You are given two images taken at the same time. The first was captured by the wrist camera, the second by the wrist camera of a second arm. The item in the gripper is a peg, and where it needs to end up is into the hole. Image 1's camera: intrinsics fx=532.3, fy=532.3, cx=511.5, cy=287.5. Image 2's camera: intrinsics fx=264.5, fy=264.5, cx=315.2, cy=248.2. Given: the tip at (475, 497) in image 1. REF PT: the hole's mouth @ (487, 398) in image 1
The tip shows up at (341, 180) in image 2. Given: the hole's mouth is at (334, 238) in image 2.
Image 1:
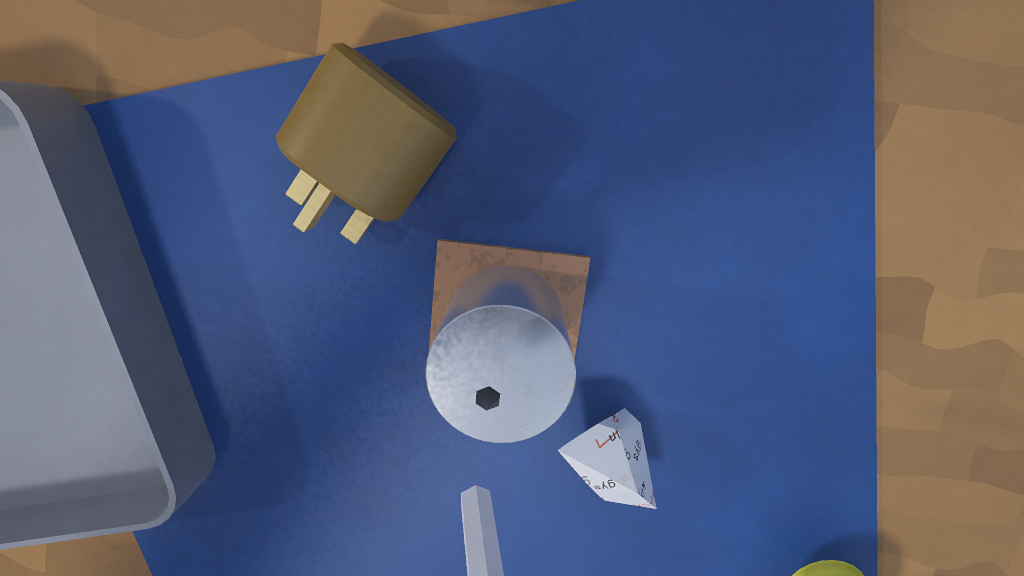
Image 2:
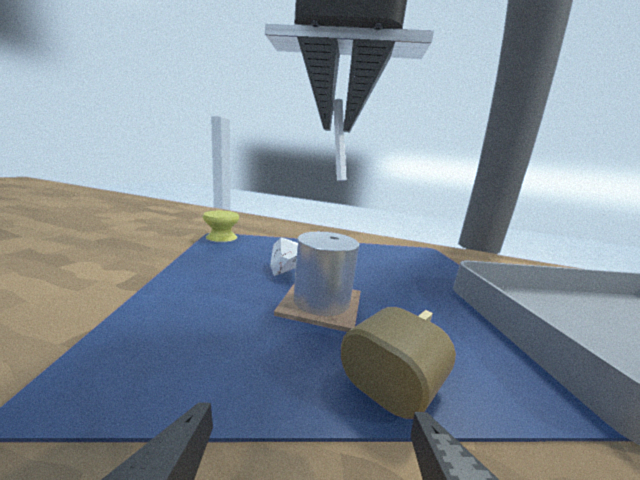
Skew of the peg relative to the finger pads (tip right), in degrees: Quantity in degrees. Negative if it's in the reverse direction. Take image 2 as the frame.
10.4
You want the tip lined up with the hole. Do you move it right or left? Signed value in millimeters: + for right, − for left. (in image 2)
-0.2
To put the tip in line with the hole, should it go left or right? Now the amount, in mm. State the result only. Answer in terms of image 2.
left, 0.2 mm
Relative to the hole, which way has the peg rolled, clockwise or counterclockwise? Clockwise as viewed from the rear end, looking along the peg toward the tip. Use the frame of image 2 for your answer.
counterclockwise
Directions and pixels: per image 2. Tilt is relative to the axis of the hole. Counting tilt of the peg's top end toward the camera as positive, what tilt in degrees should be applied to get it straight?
7.3°
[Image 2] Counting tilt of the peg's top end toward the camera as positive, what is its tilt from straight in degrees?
-7.3°
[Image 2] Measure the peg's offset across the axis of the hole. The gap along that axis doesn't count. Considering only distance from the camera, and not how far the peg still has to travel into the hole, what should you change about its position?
Move it closer to the camera
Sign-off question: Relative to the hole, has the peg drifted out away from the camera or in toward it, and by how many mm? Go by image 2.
Out away from the camera, 2.5 mm
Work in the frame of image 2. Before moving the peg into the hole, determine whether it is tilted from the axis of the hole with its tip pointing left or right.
right
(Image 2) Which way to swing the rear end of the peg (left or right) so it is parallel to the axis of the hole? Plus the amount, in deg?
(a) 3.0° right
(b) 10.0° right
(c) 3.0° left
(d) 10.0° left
b
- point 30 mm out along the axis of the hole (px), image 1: (479, 458)
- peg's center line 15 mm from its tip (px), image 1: (482, 556)
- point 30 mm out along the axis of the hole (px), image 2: (339, 196)
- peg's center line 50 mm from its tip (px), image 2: (337, 100)
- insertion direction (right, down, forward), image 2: [-0.09, 0.94, 0.32]
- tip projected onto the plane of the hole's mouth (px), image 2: (334, 237)
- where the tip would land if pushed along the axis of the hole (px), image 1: (487, 406)
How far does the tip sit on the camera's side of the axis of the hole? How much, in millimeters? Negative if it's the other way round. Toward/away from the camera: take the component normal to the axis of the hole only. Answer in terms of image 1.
-2.5
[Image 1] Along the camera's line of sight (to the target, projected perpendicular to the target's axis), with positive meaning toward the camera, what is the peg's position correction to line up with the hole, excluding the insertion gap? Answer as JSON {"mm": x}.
{"mm": 2.5}
